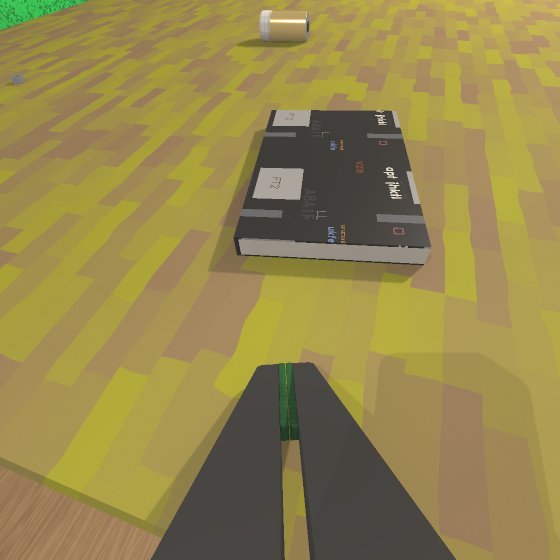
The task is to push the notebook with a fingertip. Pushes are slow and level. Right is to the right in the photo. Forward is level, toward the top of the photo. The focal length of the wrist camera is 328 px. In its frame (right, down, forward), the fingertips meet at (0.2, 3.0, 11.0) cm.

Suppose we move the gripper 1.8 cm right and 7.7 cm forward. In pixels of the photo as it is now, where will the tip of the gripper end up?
(320, 217)

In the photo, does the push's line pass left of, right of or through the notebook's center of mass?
Through it

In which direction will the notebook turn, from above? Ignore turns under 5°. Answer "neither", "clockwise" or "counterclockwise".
neither

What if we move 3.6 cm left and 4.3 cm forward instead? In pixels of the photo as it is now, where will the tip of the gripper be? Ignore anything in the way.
(199, 274)
